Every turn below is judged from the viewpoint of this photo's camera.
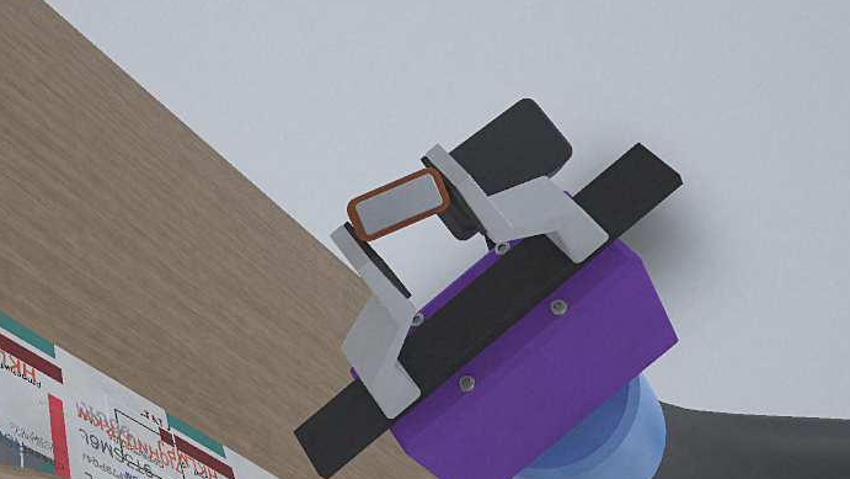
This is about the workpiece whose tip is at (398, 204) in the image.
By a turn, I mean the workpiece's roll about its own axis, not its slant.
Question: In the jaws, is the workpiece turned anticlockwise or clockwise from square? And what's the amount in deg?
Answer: Clockwise, 17°
